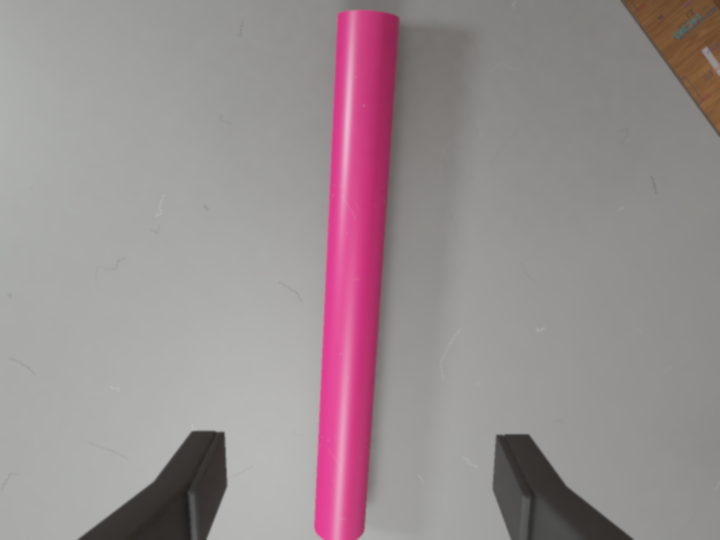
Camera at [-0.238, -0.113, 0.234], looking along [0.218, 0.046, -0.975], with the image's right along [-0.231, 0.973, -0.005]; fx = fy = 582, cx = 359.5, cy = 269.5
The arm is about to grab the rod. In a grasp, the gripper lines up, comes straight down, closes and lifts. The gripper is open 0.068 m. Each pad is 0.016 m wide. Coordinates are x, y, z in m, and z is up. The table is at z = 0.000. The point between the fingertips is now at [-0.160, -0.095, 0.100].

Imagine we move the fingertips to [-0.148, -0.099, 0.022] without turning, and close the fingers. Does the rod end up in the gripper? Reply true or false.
false

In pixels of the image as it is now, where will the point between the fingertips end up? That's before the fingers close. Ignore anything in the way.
[343, 376]

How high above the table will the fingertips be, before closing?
0.022 m
